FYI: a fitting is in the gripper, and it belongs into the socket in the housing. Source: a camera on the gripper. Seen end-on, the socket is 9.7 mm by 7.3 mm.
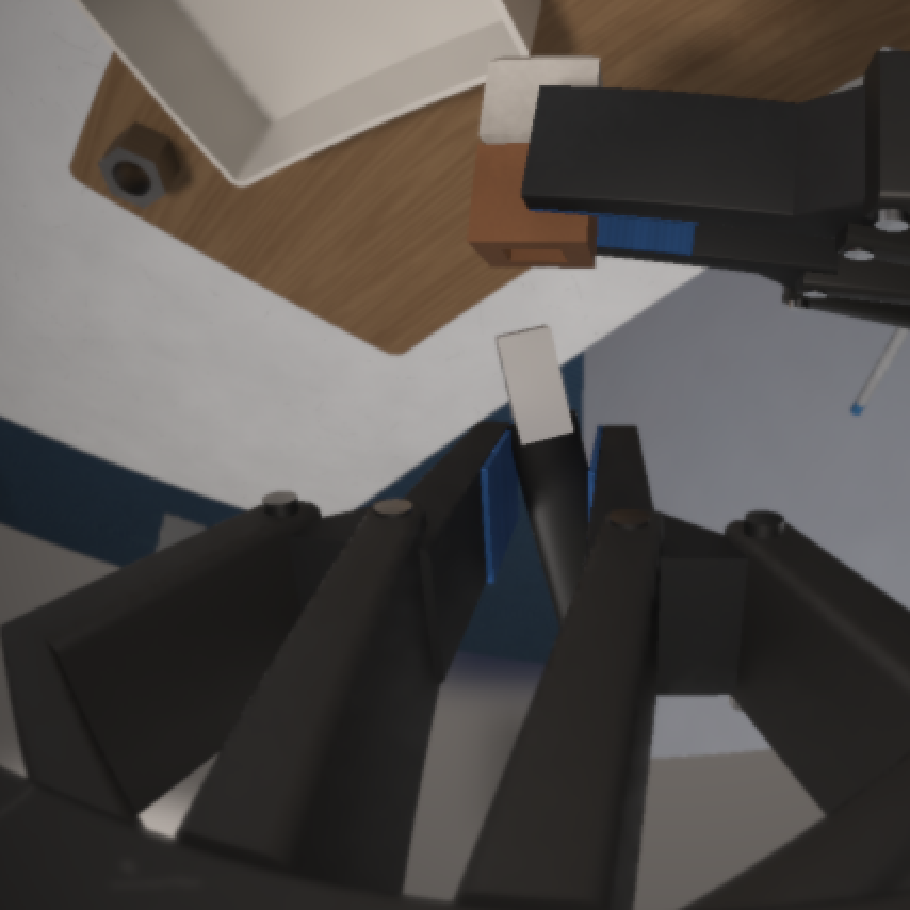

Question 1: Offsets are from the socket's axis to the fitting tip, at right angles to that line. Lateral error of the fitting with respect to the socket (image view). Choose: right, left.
Left
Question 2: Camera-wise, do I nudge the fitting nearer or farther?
nearer
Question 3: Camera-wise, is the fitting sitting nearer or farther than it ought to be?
farther
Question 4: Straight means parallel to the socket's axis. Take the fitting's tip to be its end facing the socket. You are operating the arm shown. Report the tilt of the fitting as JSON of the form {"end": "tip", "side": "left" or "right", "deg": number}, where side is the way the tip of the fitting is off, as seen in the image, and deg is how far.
{"end": "tip", "side": "left", "deg": 15}
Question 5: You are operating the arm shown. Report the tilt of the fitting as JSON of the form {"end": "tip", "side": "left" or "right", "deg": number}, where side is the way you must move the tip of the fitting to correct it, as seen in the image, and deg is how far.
{"end": "tip", "side": "right", "deg": 15}
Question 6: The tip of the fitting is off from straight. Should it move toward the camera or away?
away
